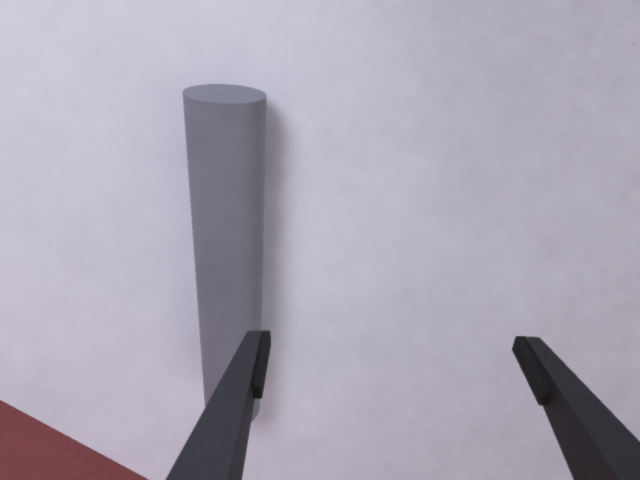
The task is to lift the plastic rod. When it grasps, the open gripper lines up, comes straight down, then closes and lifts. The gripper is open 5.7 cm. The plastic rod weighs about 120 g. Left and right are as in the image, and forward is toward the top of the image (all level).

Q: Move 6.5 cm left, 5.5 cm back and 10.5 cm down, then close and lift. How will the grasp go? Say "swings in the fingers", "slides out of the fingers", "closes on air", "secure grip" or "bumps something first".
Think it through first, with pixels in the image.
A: Open fingertips: [172, 272] and [285, 274]
Their height above the table: 0.3 cm
Way in: clear.
The fingers overlap it by 2.8 cm from their tips.
Width at the pads: 3.0 cm
Once gripped, the pads press on it about 5° from head-on.
Weight: about 120 g
Center of mass: [229, 282], 0.4 cm horizontally from the middle of where it's gripped
The pads can hold that.
Answer: secure grip

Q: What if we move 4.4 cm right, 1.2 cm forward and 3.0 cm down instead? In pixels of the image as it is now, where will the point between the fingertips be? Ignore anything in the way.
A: [540, 235]
